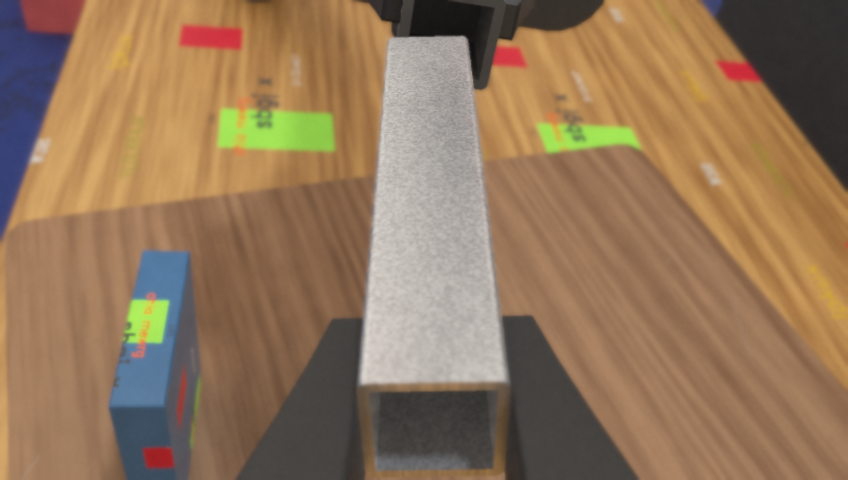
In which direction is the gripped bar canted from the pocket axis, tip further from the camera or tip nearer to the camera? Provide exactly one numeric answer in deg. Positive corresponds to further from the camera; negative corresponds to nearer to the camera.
-0.1

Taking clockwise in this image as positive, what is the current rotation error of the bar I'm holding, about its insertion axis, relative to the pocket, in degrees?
-10.0°

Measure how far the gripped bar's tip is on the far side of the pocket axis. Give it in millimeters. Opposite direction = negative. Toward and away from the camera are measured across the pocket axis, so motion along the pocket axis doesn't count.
2

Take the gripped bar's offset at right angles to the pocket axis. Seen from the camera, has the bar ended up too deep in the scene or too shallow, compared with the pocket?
Too deep

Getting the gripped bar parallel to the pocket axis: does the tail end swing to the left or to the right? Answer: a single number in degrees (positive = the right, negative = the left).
-0.5

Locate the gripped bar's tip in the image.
(428, 74)

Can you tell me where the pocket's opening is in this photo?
(448, 39)

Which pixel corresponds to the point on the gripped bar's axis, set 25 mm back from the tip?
(429, 141)

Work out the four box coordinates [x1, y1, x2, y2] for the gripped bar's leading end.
[386, 36, 468, 110]

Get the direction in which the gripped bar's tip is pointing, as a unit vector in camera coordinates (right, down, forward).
[0.00, -0.61, 0.79]

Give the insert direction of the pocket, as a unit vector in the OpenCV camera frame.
[0.01, -0.61, 0.79]

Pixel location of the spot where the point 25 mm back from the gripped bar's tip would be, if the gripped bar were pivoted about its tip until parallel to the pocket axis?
(427, 140)

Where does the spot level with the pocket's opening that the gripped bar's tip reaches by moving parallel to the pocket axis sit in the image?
(428, 48)
